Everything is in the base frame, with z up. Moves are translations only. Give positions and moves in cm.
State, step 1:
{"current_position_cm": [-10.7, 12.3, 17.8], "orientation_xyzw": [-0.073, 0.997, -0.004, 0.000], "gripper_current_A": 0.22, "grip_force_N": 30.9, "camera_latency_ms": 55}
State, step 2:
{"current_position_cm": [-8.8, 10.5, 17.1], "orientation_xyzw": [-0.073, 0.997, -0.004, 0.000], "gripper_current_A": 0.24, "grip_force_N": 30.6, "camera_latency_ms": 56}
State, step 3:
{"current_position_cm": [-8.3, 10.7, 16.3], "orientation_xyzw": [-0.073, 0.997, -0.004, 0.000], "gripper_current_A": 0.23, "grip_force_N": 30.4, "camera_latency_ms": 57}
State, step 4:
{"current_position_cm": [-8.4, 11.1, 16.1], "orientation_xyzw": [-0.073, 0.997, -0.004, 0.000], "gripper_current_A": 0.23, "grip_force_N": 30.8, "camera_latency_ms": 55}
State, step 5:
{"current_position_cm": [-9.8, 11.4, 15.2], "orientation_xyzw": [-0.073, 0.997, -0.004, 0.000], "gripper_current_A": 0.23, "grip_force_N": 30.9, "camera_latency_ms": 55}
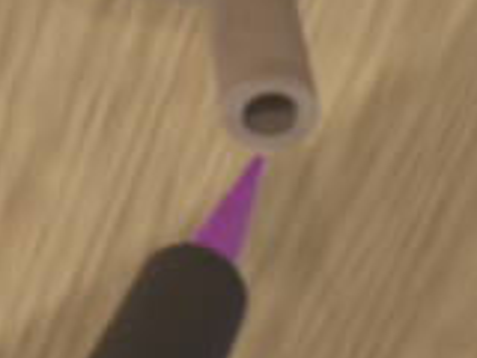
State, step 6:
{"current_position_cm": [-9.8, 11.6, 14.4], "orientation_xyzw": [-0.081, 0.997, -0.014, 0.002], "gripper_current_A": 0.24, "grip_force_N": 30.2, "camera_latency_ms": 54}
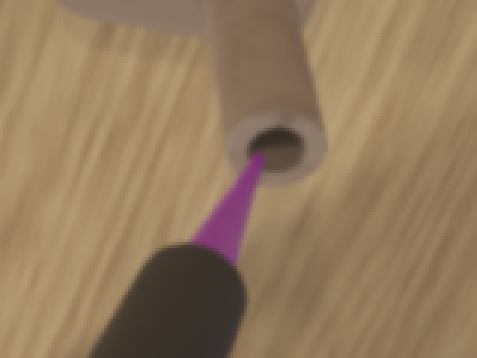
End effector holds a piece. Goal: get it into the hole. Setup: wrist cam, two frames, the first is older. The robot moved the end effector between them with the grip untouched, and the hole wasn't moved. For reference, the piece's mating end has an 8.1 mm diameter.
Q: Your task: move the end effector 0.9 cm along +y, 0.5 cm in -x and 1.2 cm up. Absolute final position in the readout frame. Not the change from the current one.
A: [-10.3, 12.5, 15.6]
